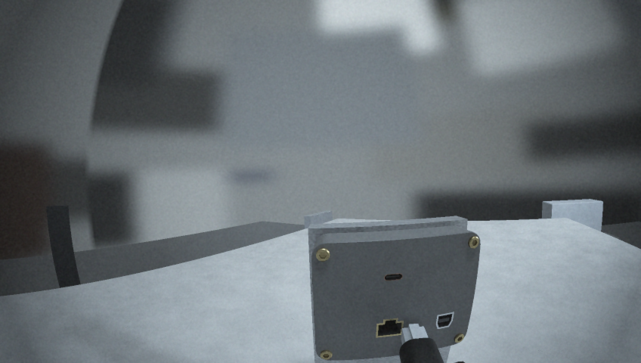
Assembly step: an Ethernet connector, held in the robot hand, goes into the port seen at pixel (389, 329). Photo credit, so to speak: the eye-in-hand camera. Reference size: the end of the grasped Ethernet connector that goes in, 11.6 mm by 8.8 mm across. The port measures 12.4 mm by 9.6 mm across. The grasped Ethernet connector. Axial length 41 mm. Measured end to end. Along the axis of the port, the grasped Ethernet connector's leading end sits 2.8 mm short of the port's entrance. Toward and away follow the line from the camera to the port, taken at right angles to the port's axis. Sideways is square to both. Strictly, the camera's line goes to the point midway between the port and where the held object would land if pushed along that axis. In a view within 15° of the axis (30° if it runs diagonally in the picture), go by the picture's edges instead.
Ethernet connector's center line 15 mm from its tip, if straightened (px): (420, 348)
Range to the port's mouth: 13.6 cm
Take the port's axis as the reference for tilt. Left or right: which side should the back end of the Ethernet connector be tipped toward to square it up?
Right
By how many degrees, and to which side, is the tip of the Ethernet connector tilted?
6° to the right
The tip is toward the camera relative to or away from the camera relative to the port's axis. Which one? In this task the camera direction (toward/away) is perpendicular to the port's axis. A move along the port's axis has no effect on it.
Away
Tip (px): (412, 332)
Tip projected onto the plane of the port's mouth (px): (410, 329)
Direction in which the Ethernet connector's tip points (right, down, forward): [0.15, 0.00, 0.99]
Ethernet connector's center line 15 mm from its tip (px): (417, 349)
